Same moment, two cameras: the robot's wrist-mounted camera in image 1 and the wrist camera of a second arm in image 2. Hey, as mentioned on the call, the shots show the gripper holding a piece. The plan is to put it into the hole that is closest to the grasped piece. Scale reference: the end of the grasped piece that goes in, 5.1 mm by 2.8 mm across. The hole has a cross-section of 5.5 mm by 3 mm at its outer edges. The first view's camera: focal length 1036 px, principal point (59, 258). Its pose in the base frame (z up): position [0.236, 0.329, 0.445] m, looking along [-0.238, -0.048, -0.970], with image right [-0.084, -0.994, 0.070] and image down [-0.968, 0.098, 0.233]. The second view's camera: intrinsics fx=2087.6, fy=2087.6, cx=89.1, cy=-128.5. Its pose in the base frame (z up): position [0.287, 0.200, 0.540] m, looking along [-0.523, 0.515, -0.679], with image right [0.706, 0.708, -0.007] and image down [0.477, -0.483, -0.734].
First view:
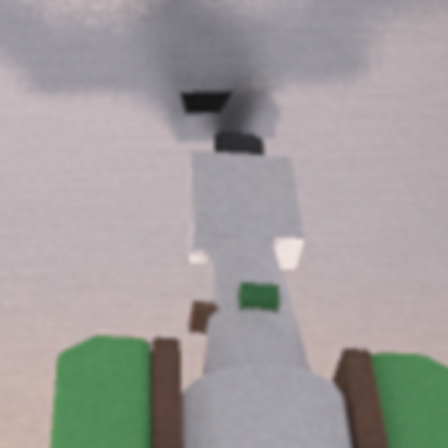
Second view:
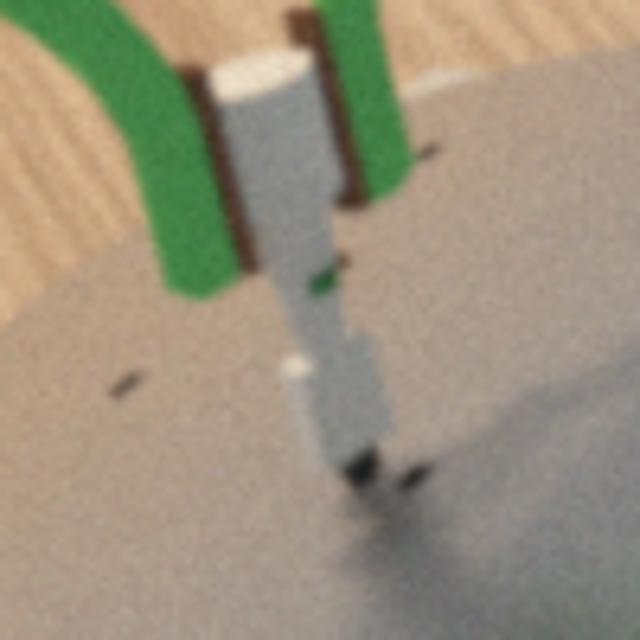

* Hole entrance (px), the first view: (204, 102)
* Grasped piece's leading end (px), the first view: (235, 138)
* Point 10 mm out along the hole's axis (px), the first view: (221, 174)
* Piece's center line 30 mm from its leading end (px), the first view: (256, 367)
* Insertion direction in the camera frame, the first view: [-0.07, -0.77, 0.63]
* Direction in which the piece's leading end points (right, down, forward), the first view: [0.06, -0.72, 0.69]
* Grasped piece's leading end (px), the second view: (360, 485)
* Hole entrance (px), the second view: (414, 476)
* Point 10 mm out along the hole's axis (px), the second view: (379, 398)
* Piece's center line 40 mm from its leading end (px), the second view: (270, 146)
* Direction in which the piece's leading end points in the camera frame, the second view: [0.26, 0.94, 0.21]
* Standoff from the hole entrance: 0.4 mm
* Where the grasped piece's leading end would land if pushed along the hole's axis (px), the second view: (361, 488)
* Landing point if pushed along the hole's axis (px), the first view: (234, 136)

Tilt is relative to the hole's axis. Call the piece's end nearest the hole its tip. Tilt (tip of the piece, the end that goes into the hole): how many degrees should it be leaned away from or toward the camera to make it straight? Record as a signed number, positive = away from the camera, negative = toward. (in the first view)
-7°

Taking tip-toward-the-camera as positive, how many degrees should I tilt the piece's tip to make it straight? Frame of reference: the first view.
7 degrees

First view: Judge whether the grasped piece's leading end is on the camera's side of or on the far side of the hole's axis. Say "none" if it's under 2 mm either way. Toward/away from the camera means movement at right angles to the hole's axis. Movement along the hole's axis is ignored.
Far side

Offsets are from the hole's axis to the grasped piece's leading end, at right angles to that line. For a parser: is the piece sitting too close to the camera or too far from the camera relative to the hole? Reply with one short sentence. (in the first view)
It is too far from the camera.

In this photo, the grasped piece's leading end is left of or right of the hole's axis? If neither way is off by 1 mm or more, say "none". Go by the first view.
Right

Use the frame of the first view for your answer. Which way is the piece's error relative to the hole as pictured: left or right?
Right

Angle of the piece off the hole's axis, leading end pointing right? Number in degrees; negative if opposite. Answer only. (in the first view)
6

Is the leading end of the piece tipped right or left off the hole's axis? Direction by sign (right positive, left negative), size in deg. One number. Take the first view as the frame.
6

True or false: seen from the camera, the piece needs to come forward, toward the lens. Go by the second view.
True

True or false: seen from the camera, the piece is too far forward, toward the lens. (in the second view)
False

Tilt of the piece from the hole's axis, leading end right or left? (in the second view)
Left
